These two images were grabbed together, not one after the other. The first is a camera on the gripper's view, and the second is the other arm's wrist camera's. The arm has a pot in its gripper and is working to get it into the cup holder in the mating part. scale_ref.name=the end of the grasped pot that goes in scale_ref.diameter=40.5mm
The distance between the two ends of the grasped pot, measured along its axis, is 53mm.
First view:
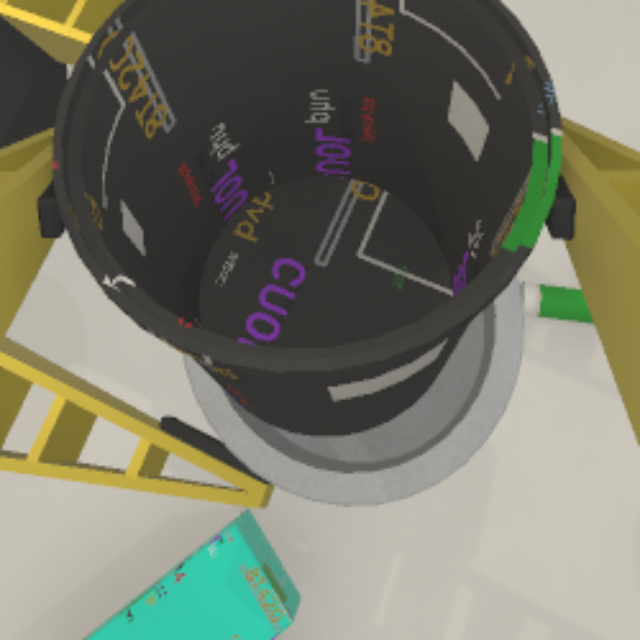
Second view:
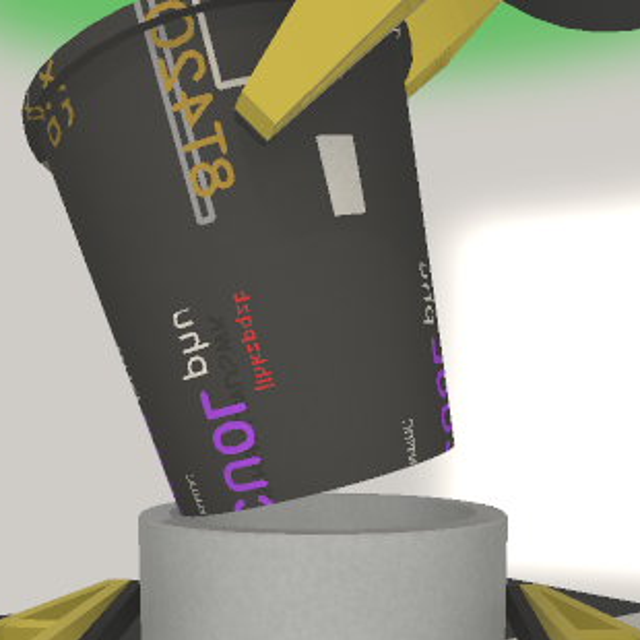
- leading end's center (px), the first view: (324, 292)
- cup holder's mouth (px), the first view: (347, 309)
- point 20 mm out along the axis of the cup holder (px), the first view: (337, 295)
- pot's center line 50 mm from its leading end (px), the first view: (303, 123)
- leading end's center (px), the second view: (316, 476)
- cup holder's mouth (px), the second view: (322, 508)
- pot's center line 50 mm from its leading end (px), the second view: (227, 123)
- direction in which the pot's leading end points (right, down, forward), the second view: [0.24, 0.96, 0.12]
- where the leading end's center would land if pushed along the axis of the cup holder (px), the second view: (316, 511)
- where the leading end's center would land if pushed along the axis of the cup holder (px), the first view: (327, 296)
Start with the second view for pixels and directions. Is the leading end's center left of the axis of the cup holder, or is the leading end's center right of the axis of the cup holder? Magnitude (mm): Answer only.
left, 0.9 mm
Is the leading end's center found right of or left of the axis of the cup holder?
left
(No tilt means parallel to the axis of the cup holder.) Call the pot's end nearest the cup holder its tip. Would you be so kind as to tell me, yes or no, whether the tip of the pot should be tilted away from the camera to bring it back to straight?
No
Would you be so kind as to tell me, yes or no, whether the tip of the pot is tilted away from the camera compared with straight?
Yes
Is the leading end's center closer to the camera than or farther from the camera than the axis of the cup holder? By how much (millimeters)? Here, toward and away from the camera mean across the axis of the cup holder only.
closer, 3.5 mm
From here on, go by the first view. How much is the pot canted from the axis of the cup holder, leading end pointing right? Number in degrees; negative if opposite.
-3
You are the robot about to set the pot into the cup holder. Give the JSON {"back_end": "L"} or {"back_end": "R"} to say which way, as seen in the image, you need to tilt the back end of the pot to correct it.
{"back_end": "L"}
